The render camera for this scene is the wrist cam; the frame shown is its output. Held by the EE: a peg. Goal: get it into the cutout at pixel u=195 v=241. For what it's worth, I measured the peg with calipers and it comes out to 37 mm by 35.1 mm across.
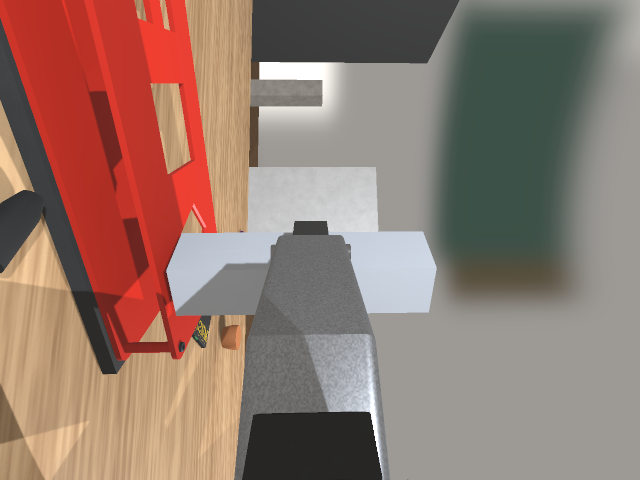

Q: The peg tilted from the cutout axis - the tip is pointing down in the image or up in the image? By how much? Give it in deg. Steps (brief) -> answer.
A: Tip at (184, 274)
50 mm back along its center line: (291, 273)
If it were straight, that would be at (291, 273)
The difference has a component of 0.0 px down in the image
At about 2.14 px/mm, that's 0.0 / 2.14 = 0.0 mm
Its rear end leans asin(0.0 / 50) = 0° that way
Answer: 0°

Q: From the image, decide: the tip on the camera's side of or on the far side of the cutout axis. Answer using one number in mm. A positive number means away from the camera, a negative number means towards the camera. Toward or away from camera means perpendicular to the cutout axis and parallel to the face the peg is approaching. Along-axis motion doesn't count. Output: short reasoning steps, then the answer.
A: Tip at (184, 274), cutout at (195, 241)
Gap along the axis ≈ 4.0 mm
Pushed straight in, it lands at (175, 274)
Its miss has a component of 19.8 px towards the camera
Scale that way ≈ 0.74 px/mm
Offset = 19.8 / 0.74 = 26.8 mm
Answer: -26.8

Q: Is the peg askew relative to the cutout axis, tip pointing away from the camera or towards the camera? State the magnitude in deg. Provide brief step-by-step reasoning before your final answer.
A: If it were straight, the peg would be seen about 69° from end-on
It's seen about 69° from end-on
Its rear end leans 69 - 69 = 0°
Answer: 0°

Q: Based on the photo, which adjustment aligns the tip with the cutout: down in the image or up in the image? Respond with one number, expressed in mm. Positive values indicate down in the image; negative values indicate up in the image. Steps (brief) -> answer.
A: Tip at (184, 274), cutout at (195, 241)
Gap along the axis ≈ 4.0 mm
Pushed straight in, it lands at (175, 274)
Its miss has a component of 32.4 px down in the image
Scale that way ≈ 1.98 px/mm
Offset = 32.4 / 1.98 = 16.4 mm
Answer: -16.4
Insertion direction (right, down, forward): [-1.00, 0.01, -0.03]
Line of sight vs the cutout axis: 71°
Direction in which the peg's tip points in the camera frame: [-1.00, 0.01, -0.03]
